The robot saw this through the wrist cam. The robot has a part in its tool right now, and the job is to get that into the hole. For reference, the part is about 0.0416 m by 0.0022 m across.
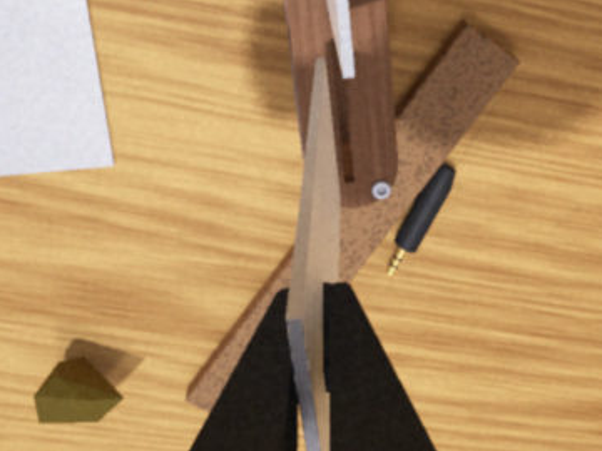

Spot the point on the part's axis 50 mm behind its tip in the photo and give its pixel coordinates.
[321, 245]
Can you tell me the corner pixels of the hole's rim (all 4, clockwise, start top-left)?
[330, 38], [341, 37], [354, 182], [344, 183]
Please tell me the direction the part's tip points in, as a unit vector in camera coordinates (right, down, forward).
[-0.02, -0.40, 0.91]
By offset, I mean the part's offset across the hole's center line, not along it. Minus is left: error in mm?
-4 mm
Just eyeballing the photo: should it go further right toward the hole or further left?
It should go further right.
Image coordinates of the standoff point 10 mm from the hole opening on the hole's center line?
[345, 125]
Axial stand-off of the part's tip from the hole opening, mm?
11 mm
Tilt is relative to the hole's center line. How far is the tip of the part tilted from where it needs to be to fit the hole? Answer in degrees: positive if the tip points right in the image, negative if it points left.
+5°
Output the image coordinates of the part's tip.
[329, 131]
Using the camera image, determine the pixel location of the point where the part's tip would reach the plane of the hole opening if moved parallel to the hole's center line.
[327, 117]
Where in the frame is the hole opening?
[342, 112]
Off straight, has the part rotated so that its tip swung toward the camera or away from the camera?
Toward the camera
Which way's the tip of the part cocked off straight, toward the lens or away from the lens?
Toward
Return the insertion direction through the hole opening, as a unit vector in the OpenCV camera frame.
[-0.10, -0.30, 0.95]
